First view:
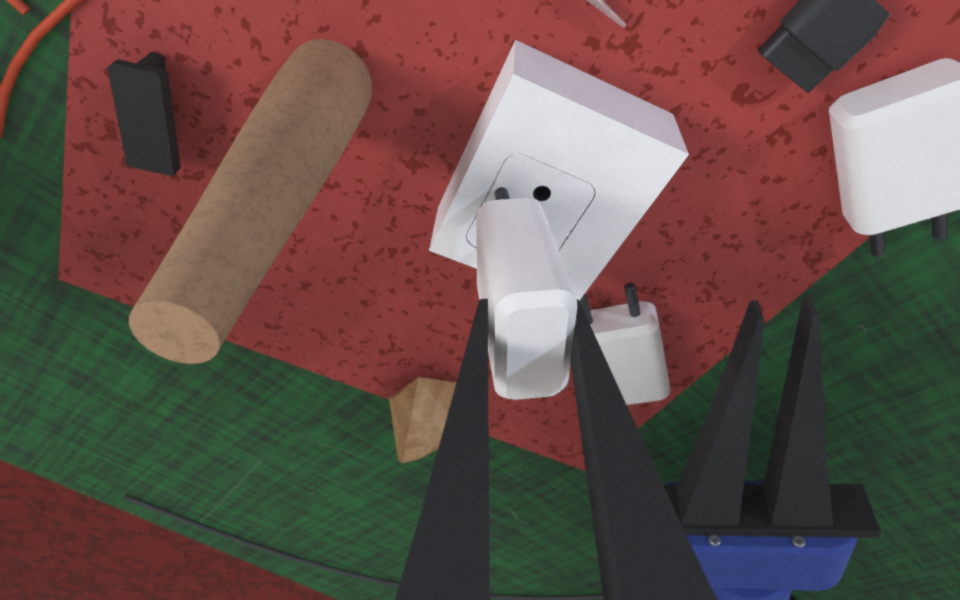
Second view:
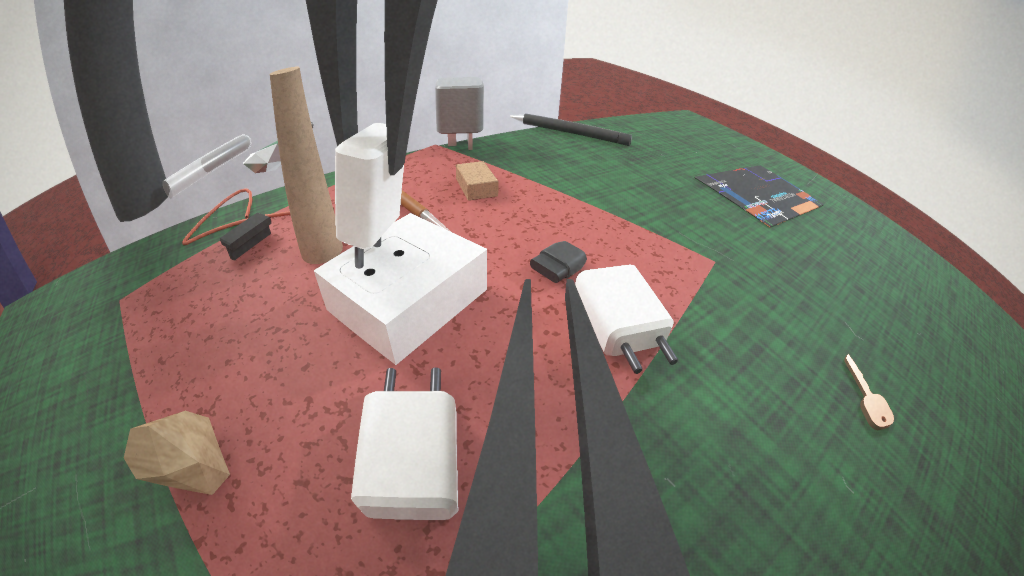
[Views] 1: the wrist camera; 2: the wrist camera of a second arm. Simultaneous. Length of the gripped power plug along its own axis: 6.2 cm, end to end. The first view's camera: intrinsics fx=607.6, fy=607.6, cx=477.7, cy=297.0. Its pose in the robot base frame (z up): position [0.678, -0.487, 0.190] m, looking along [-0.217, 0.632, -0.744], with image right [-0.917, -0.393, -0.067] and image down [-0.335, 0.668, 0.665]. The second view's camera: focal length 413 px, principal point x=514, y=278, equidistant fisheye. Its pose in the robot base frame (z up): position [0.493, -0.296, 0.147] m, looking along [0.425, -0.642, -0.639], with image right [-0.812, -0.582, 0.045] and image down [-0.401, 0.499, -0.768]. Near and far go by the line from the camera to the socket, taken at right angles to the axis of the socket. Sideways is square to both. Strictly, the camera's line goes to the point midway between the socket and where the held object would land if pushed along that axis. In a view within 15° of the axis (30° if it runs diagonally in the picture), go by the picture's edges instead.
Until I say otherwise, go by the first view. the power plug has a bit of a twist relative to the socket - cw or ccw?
ccw

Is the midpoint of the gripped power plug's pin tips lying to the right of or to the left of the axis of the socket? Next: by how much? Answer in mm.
9 mm left

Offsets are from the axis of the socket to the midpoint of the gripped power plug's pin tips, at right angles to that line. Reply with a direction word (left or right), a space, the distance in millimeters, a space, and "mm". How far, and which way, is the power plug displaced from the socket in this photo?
left 9 mm

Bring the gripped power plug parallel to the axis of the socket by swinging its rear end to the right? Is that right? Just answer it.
no

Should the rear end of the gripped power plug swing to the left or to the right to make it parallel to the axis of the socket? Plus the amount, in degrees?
10 degrees left

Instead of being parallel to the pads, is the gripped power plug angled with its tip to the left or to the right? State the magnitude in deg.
7 degrees left

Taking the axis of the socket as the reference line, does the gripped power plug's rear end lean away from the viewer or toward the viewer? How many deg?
3 degrees toward

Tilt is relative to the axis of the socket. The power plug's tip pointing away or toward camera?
away
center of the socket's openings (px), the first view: x=528, y=216
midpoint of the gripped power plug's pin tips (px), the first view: x=500, y=219
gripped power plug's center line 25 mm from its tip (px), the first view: x=512, y=264
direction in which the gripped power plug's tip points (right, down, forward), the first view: [-0.11, -0.62, 0.77]
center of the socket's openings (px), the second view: x=384, y=262
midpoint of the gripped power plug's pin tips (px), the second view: x=368, y=255
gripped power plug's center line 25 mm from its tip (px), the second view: x=369, y=212
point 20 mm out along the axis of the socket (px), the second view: x=378, y=227
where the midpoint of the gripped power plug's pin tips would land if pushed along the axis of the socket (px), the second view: x=369, y=259
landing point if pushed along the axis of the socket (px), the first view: x=500, y=214
